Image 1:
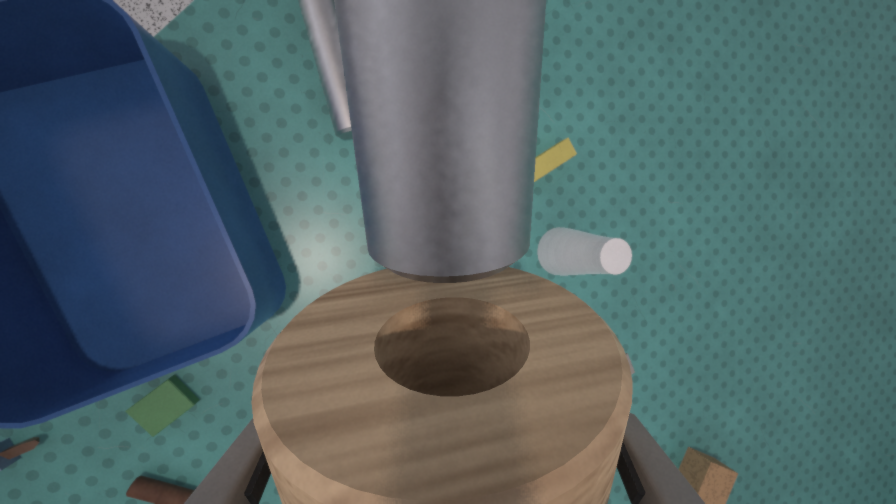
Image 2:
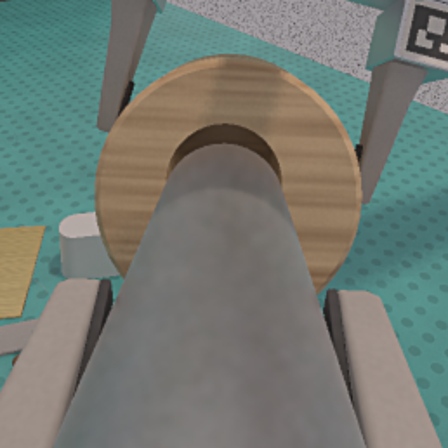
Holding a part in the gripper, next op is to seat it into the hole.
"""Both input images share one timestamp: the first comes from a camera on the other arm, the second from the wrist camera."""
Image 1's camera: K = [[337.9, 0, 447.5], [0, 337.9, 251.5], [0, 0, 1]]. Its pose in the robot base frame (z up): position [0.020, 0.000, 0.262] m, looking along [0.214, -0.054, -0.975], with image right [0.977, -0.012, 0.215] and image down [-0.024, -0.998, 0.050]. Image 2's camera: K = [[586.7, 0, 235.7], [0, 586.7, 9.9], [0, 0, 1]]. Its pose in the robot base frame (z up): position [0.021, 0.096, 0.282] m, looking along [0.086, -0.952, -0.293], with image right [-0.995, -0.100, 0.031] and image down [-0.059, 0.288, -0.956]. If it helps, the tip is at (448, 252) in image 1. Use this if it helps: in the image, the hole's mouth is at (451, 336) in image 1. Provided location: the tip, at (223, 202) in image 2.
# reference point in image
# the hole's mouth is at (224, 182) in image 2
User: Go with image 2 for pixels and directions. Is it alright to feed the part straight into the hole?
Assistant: Yes. It's lined up and straight, so push it straight in.
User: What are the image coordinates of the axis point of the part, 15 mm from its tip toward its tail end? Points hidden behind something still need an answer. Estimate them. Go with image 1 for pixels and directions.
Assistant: (445, 150)
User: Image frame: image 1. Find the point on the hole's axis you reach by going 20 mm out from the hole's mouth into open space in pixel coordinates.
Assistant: (447, 224)
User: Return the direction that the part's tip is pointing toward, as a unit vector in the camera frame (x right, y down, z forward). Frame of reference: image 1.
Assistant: [0.03, 0.92, 0.39]
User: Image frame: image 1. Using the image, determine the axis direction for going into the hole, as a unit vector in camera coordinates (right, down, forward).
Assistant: [0.03, 0.92, 0.39]
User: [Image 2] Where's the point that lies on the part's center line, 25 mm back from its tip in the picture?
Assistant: (220, 249)
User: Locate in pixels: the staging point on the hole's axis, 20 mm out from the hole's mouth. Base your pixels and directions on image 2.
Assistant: (222, 208)
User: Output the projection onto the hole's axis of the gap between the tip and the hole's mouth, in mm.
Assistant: 15.6
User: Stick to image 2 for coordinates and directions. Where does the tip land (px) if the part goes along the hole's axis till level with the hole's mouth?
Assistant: (224, 182)
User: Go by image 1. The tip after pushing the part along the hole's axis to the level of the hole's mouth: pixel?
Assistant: (451, 336)
